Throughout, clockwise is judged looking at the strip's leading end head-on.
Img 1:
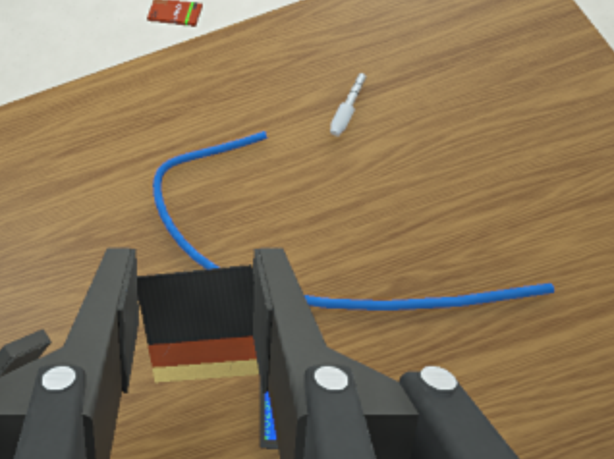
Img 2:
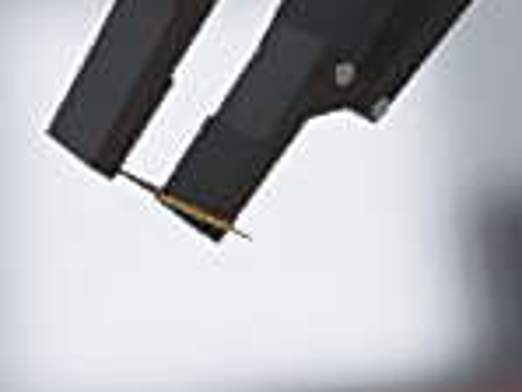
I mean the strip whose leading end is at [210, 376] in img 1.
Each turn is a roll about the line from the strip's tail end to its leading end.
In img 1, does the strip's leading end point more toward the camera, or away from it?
away

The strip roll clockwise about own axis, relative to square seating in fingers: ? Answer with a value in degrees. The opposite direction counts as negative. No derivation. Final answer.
-5
